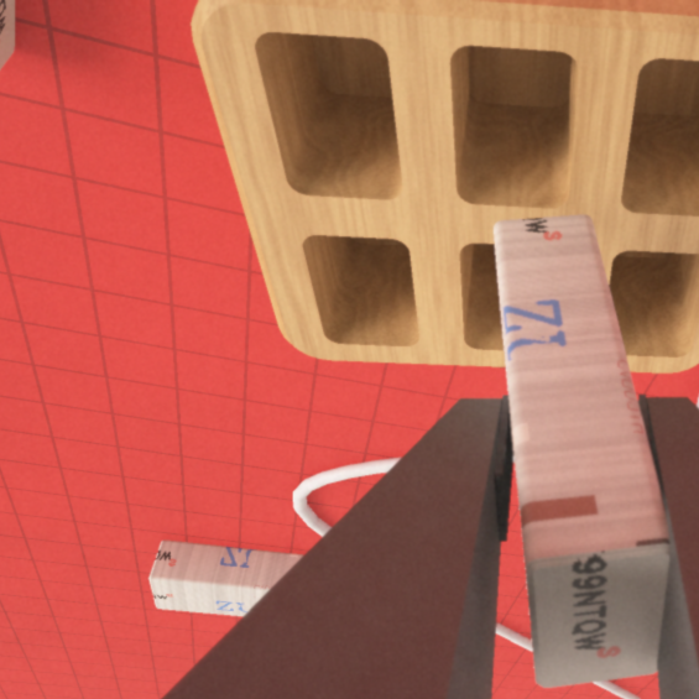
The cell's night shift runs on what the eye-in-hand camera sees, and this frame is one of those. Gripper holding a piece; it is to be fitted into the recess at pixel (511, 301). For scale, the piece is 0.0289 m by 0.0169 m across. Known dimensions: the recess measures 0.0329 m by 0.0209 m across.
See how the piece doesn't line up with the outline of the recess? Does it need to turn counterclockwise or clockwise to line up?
clockwise

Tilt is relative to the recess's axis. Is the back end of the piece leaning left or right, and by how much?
Right, 6.2°

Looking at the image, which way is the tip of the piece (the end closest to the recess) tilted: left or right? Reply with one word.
left

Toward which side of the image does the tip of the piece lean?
Left

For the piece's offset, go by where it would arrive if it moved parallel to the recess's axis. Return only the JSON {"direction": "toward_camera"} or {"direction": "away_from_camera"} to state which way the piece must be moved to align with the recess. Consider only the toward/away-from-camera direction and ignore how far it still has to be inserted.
{"direction": "away_from_camera"}

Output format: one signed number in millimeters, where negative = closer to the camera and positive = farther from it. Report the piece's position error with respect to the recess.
-23.1

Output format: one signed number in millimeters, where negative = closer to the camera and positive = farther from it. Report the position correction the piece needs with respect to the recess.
23.1

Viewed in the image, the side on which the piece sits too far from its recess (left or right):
Right

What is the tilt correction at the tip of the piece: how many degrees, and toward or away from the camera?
8.9° toward the camera
